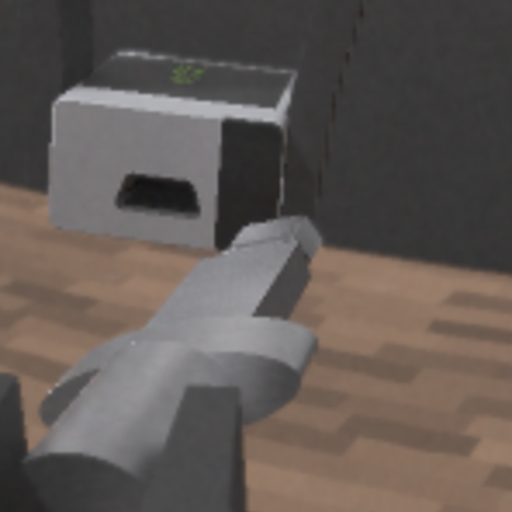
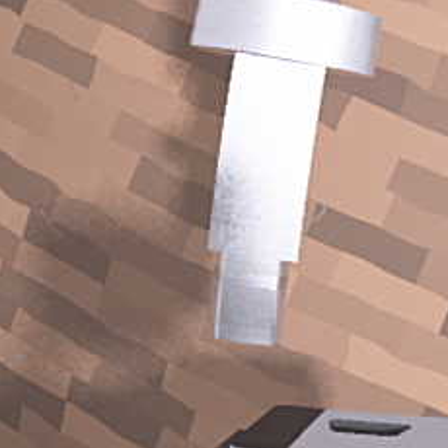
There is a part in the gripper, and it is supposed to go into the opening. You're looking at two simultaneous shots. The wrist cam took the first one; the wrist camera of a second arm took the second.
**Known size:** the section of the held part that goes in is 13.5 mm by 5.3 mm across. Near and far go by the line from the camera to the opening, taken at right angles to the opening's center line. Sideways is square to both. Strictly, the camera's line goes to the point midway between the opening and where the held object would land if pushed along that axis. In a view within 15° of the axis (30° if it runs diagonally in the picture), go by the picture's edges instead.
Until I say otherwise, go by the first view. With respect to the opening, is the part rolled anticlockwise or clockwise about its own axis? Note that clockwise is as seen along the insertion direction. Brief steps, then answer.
Across its tip, its midline runs from [274, 220] to [283, 249]
Matched to the opening, that would run from [280, 220] to [278, 249]
So it's rolled about 21° anticlockwise
So: anticlockwise
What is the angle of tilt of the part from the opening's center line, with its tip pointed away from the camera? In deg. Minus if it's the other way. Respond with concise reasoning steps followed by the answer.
Tip at [279, 234]
50 mm back along its center line: [188, 365]
If it were straight, that would be at [236, 360]
The difference has a component of 27.3 px further from the camera
At about 7.29 px/mm, that's 27.3 / 7.29 = 3.7 mm
Its back end leans asin(3.7 / 50) = 4° that way, so its tip points nearer to the camera
So: -4
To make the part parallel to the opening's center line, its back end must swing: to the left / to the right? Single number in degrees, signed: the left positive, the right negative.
-5
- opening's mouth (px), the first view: [158, 195]
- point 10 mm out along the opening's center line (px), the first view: [146, 212]
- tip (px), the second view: [244, 339]
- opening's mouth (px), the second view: [367, 428]
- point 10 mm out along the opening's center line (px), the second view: [365, 373]
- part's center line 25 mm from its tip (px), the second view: [259, 199]
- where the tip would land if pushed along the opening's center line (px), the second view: [249, 416]
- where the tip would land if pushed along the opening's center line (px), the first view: [288, 208]
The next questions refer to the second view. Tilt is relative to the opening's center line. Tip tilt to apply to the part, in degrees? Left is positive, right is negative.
-7°
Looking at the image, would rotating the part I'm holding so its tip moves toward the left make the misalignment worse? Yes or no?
Yes
